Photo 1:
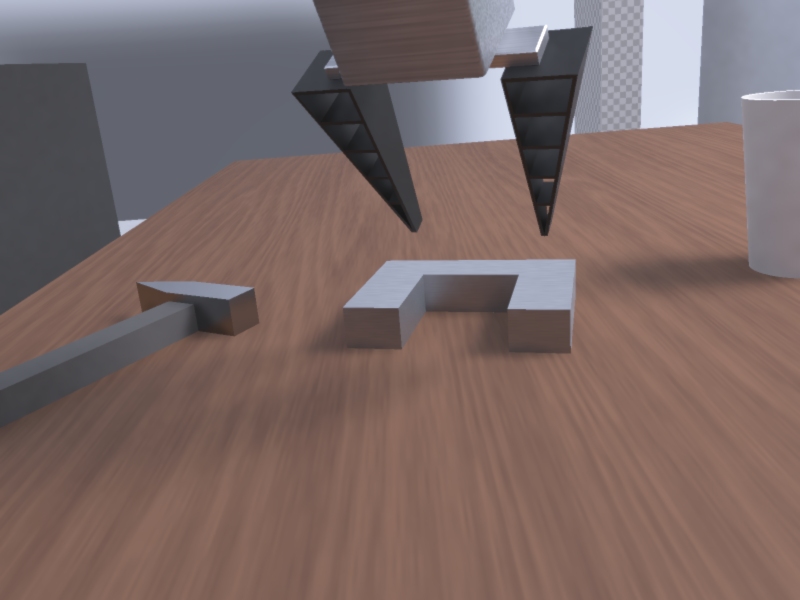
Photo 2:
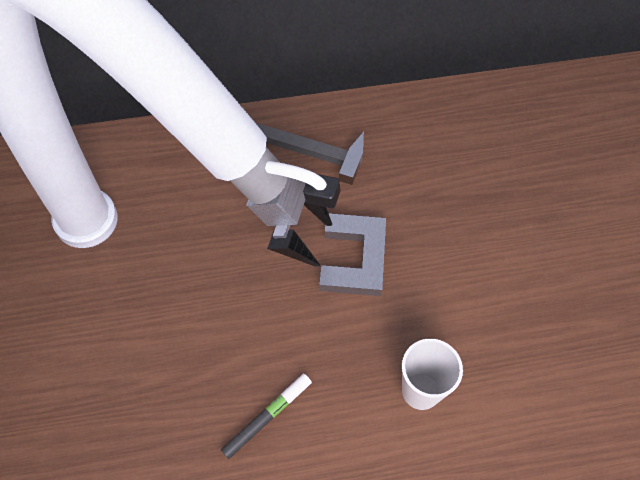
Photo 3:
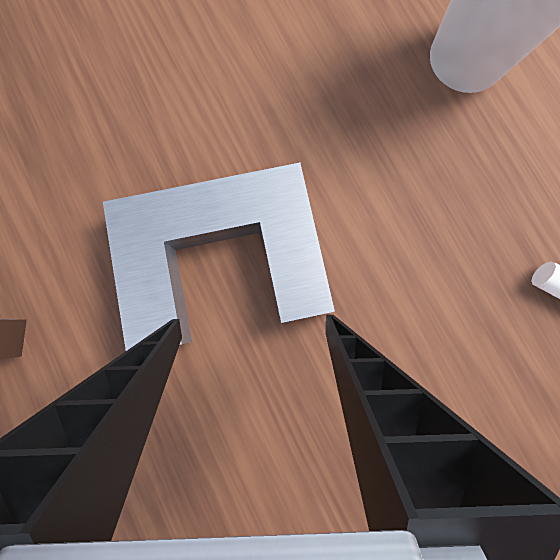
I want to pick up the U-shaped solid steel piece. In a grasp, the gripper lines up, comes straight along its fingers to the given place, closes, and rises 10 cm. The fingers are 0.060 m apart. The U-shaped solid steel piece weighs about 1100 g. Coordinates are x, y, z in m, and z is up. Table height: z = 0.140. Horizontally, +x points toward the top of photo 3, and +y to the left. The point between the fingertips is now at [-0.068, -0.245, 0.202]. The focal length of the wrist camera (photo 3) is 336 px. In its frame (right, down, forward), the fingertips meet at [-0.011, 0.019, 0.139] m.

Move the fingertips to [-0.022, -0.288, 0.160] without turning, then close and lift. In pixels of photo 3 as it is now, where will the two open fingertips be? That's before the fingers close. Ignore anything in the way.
[282, 243] and [390, 240]

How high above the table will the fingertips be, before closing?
0.020 m

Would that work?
No.
